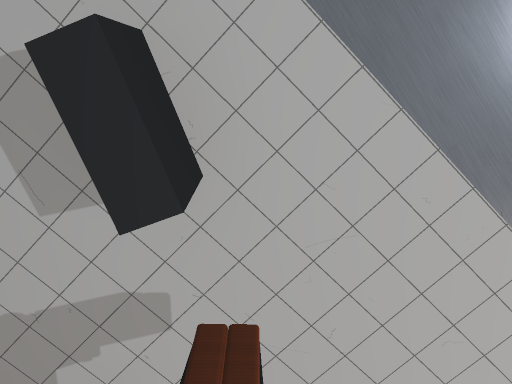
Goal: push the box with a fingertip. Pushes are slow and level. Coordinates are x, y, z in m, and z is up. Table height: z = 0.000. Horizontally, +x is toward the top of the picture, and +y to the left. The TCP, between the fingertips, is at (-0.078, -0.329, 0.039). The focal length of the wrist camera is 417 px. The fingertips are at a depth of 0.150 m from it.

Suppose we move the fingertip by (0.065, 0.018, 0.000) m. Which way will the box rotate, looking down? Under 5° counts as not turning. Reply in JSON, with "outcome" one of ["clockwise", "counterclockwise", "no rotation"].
{"outcome": "counterclockwise"}
